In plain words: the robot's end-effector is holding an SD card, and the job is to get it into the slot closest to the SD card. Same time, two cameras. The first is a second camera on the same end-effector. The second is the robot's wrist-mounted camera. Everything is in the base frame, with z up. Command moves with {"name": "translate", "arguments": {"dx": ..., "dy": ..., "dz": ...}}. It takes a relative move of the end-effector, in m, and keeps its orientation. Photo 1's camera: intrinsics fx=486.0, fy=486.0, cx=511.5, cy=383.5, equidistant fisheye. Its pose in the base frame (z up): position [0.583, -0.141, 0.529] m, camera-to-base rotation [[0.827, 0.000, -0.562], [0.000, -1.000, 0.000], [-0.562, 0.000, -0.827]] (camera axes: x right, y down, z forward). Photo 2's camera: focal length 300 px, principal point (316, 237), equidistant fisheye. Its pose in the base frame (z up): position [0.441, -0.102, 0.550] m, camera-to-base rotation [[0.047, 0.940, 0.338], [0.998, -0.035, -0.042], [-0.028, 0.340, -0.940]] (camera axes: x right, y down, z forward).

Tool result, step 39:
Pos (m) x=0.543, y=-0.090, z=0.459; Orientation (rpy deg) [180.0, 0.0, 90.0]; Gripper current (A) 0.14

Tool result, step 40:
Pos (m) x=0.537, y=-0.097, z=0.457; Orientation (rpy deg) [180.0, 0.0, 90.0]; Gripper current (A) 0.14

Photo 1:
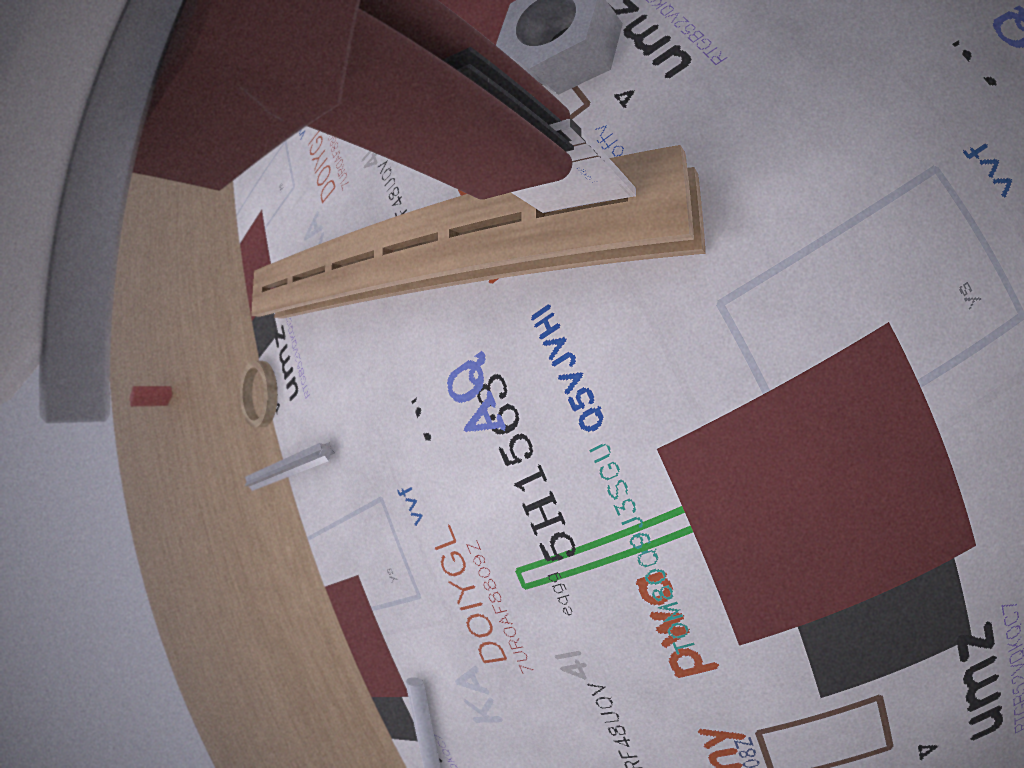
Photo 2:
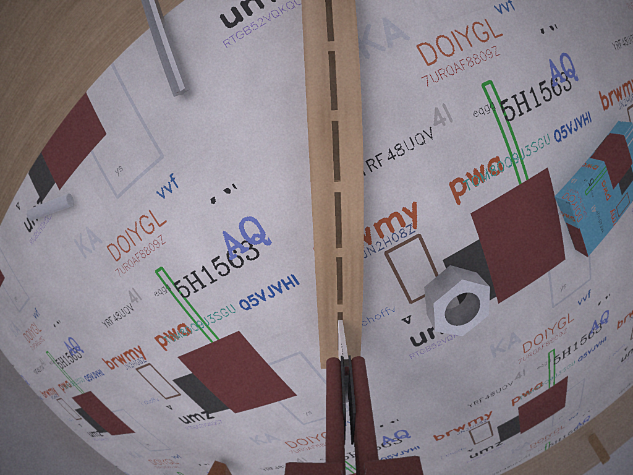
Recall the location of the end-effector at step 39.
x=0.543, y=-0.090, z=0.459

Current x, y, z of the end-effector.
x=0.537, y=-0.097, z=0.457
